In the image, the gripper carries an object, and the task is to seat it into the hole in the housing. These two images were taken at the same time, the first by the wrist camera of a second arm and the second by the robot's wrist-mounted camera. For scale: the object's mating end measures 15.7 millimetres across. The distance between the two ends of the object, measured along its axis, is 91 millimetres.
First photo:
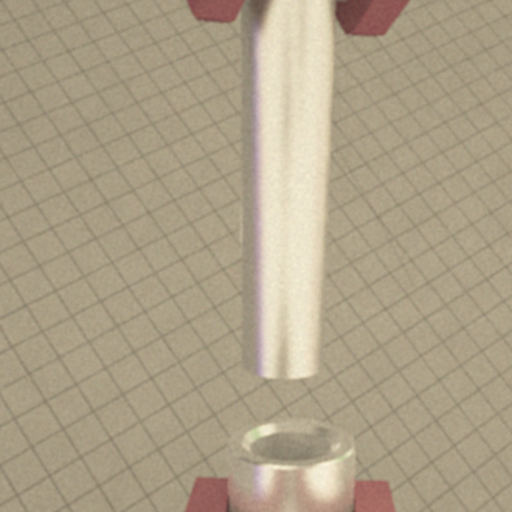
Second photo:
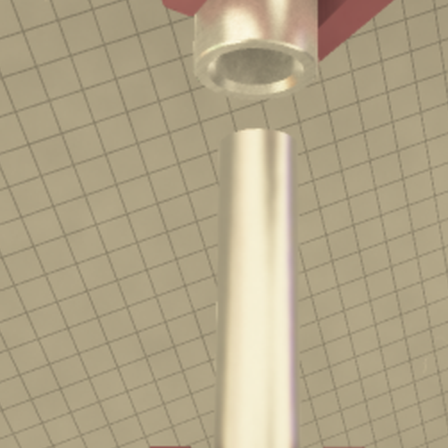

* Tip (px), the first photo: (282, 365)
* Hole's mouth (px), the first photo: (291, 440)
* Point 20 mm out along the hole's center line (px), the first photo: (291, 341)
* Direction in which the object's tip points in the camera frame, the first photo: [-0.01, 0.95, 0.31]
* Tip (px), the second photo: (258, 146)
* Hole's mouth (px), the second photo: (255, 72)
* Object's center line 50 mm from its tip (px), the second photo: (257, 397)
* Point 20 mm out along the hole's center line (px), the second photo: (254, 166)
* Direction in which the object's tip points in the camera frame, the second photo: [0.01, -0.96, 0.26]
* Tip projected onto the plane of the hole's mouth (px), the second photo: (259, 77)
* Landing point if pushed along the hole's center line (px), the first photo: (282, 438)
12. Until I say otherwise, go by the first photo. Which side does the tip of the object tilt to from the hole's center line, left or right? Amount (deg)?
Left, 1 degree
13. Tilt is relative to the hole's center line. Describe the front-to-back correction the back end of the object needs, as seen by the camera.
Leaning away from the camera
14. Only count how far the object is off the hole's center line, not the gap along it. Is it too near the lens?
No
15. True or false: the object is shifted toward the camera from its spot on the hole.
False
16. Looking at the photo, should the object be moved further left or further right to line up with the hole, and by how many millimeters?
Further right, 1.6 mm
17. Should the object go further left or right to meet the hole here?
right
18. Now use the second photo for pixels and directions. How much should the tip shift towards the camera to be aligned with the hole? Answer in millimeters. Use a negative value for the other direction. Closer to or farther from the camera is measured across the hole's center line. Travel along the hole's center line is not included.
1.8
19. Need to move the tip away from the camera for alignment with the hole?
No
